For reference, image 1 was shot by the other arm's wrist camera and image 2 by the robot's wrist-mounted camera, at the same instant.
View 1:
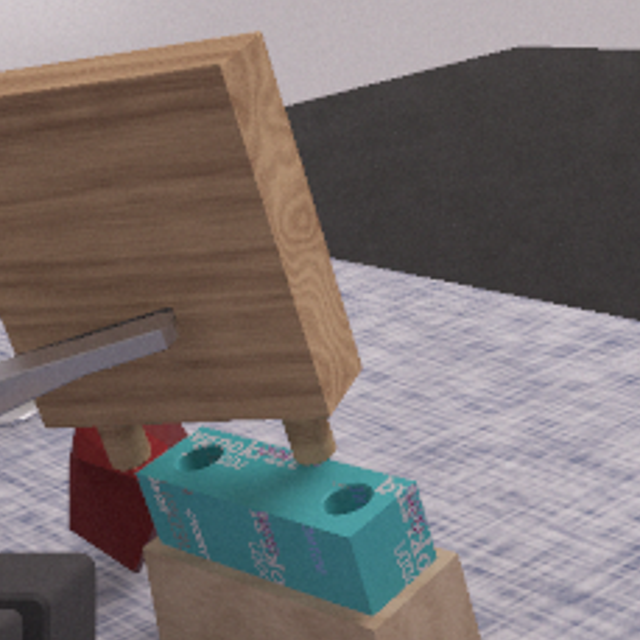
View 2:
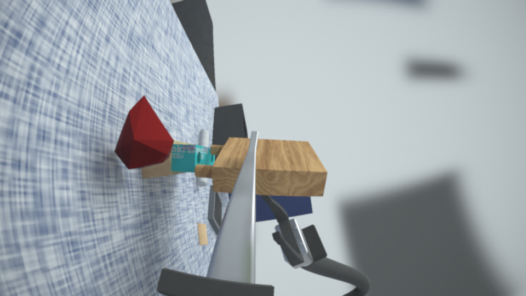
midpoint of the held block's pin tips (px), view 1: x=221, y=457
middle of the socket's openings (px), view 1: x=269, y=477
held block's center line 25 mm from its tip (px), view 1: x=183, y=349
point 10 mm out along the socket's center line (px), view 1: x=255, y=433
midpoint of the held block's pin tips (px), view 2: x=204, y=159
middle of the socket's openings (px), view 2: x=206, y=158
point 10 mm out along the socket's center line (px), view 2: x=218, y=159
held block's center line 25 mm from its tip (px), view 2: x=237, y=161
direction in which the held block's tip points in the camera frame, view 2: [-1.00, -0.05, -0.01]
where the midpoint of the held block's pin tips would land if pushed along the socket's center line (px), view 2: x=202, y=158
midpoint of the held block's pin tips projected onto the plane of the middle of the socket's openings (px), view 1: x=224, y=465

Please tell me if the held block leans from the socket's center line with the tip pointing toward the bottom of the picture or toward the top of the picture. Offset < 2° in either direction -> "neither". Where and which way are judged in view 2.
neither

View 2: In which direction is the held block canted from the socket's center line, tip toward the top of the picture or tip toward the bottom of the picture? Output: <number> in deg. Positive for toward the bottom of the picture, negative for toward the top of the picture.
-1

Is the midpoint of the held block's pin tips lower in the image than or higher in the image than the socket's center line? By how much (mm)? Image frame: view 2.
lower, 0.4 mm

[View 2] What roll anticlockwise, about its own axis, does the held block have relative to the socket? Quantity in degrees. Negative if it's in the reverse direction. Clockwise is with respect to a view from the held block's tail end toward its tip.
21

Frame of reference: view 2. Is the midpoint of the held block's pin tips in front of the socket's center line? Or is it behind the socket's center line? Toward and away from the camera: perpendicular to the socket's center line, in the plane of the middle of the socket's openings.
in front

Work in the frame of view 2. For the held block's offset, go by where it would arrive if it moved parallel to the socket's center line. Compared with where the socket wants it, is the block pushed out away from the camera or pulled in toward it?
Pulled in

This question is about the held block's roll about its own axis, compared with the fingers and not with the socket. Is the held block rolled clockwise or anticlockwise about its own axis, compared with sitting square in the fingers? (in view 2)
clockwise

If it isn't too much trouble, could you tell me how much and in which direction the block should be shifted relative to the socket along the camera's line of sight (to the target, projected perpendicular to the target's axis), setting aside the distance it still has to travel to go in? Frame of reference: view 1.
10.6 mm toward the camera

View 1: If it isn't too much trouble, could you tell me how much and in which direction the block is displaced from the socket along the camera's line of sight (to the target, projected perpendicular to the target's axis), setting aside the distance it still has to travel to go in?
10.6 mm away from the camera
